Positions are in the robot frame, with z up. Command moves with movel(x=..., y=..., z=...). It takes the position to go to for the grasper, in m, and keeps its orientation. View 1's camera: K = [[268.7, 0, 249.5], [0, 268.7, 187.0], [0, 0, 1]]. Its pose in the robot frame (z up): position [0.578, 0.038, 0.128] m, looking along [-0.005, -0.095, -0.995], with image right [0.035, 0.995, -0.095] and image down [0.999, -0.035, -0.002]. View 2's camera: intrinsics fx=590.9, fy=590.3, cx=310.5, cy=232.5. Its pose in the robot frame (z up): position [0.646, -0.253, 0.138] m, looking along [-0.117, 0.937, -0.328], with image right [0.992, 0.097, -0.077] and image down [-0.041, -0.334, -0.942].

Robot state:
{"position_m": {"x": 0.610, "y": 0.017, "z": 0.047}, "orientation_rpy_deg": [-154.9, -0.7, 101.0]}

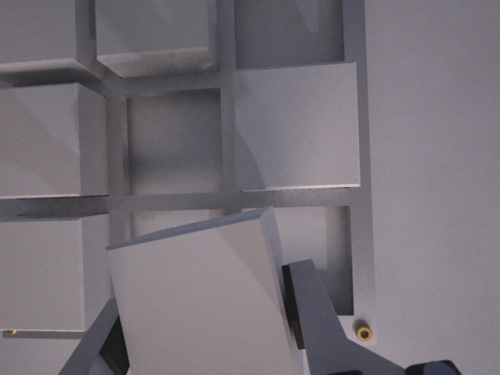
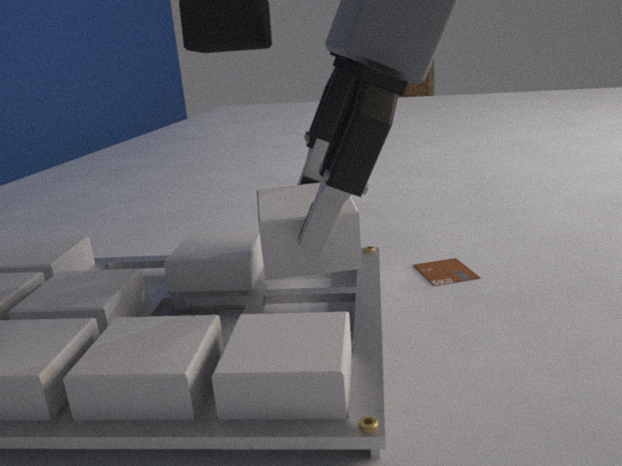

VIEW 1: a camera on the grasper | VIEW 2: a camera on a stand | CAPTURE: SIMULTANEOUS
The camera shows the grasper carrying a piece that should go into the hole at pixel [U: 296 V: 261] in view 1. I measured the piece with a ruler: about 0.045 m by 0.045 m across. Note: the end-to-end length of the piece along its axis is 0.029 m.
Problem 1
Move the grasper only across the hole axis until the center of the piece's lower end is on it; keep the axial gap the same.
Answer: movel(x=0.609, y=0.044, z=0.047)
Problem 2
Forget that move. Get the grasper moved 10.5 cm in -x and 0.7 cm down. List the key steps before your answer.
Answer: Now at {"x": 0.610, "y": 0.017, "z": 0.047}
Move by {"x": -0.105, "y": 0.000, "z": -0.007}
x: 0.610 - 0.105 = 0.505
y: 0.017 + 0.000 = 0.017
z: 0.047 - 0.007 = 0.040
So: movel(x=0.505, y=0.017, z=0.040)
